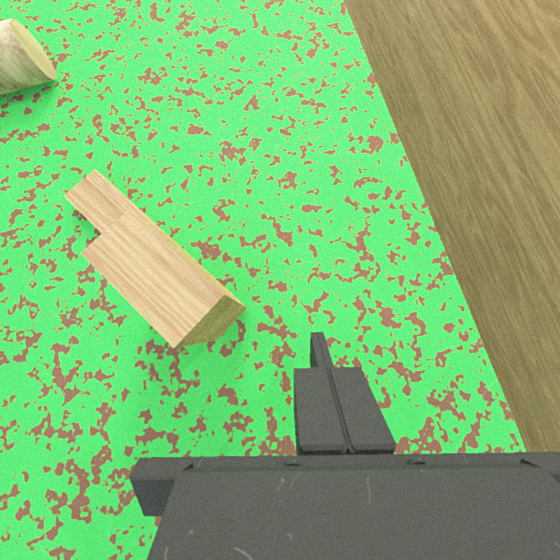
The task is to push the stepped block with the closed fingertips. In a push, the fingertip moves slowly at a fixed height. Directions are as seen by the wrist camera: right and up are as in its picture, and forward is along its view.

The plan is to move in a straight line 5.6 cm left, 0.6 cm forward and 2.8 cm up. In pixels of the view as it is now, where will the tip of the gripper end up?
(221, 297)

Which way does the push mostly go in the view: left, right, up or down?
left

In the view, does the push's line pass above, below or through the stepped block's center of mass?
Through it

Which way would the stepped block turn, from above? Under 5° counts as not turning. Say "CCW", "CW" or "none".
none

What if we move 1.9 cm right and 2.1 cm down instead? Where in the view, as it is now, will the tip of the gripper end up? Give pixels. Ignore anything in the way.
(348, 383)

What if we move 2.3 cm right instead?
(355, 346)
